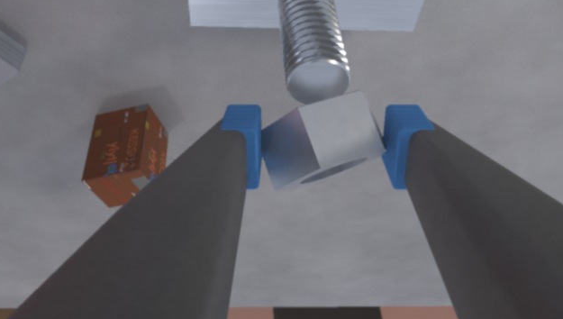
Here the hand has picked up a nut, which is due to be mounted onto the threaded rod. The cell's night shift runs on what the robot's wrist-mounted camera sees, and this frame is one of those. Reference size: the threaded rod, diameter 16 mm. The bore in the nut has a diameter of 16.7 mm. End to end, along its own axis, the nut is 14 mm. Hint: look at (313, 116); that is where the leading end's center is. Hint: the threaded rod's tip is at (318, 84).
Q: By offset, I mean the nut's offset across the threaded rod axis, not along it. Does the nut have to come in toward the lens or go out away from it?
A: in

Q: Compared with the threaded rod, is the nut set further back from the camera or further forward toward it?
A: Further back

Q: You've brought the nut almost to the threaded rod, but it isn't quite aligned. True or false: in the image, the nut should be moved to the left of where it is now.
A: False

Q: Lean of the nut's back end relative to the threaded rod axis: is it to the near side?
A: No

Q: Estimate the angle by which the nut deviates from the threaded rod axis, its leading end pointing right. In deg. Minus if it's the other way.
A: -12

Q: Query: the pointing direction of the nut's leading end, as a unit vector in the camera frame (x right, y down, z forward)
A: [-0.34, -0.93, 0.17]

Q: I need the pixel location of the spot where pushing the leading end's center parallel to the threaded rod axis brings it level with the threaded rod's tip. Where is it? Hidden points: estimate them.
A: (310, 94)
